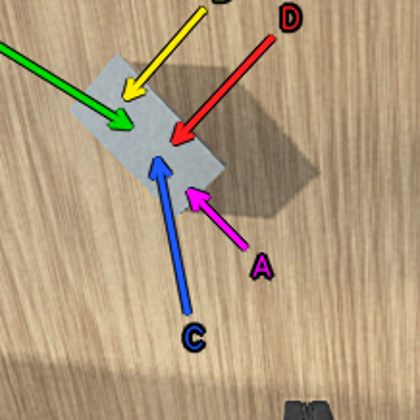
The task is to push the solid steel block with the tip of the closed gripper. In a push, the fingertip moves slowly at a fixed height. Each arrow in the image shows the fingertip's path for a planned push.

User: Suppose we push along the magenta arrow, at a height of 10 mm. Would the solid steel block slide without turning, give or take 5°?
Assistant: Yes.
